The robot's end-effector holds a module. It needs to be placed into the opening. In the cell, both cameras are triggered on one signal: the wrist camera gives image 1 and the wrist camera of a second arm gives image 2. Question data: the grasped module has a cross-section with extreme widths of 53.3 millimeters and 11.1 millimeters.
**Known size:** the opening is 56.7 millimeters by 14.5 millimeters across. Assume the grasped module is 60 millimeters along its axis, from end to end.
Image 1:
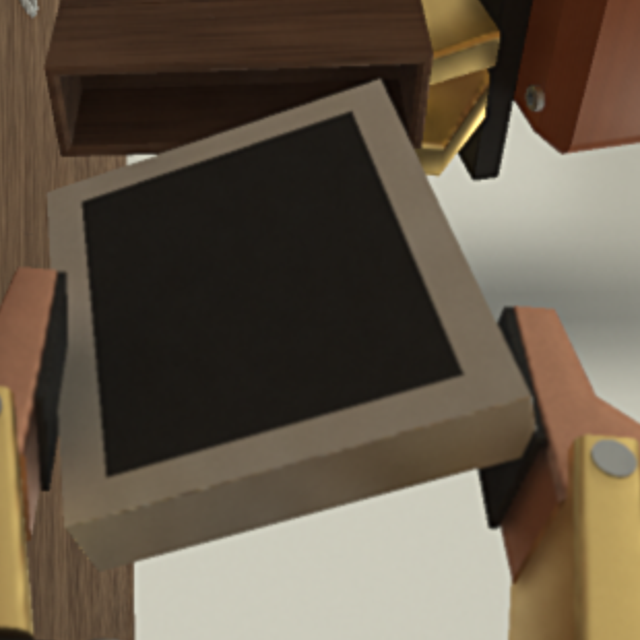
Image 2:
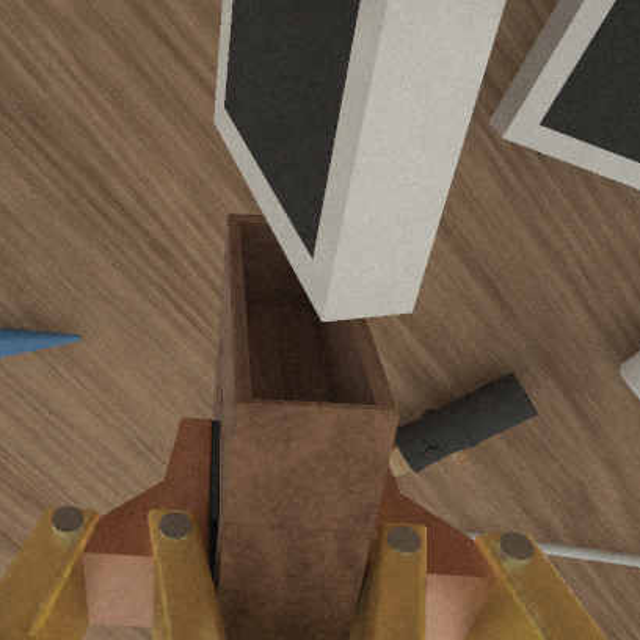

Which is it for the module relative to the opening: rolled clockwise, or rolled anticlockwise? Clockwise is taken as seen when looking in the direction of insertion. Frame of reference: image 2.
anticlockwise
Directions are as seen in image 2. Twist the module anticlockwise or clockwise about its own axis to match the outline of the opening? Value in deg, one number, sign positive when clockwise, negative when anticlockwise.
+14
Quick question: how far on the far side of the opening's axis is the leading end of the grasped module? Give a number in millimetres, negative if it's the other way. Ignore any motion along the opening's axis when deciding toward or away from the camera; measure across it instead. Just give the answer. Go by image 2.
+2
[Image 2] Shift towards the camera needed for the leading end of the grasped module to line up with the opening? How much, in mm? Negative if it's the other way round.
+2
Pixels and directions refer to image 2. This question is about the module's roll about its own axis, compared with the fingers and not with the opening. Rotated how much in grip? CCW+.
+22°
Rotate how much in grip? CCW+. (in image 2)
-22°
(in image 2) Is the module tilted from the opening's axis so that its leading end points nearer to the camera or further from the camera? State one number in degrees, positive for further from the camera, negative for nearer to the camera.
+10
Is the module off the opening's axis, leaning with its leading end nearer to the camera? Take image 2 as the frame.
no
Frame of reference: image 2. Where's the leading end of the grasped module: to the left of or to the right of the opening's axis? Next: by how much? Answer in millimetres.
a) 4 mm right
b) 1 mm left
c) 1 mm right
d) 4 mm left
b
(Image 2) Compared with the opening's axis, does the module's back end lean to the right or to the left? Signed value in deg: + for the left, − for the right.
-2
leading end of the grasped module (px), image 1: [218, 163]
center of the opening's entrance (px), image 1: [236, 109]
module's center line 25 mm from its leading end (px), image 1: [246, 275]
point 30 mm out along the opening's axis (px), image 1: [234, 236]
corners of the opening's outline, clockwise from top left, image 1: [58, 78], [418, 66], [410, 140], [70, 148]
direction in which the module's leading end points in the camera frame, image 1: [-0.09, -0.68, 0.73]
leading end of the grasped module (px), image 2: [296, 202]
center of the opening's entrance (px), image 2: [294, 290]
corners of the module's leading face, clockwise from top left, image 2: [213, 122], [278, 118], [411, 313], [321, 322]
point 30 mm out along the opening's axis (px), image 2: [321, 75]
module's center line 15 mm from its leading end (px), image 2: [312, 98]
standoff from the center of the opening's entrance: 12 mm
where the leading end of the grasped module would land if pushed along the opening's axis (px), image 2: [286, 282]
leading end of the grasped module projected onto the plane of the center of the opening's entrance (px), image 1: [220, 114]
